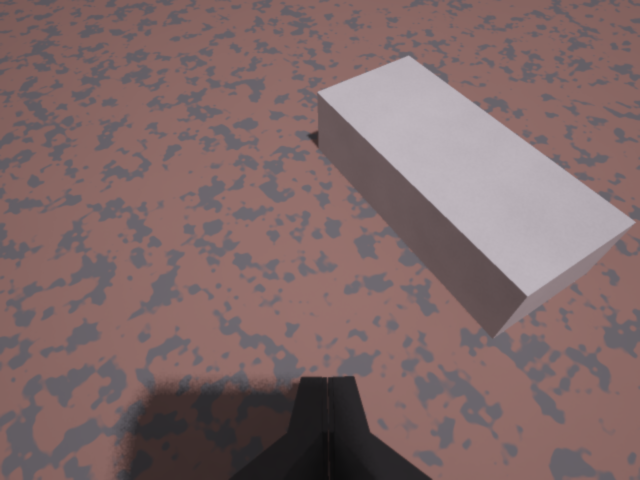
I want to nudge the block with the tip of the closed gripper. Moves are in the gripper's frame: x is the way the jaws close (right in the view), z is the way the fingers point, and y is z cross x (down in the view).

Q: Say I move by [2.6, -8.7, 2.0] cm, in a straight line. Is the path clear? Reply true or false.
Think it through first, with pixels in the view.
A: Path of the gripper's tip: [328, 411] to [413, 106]
Height above the table: 1.2 cm to 6.4 cm
Nothing is in the way.
Answer: true
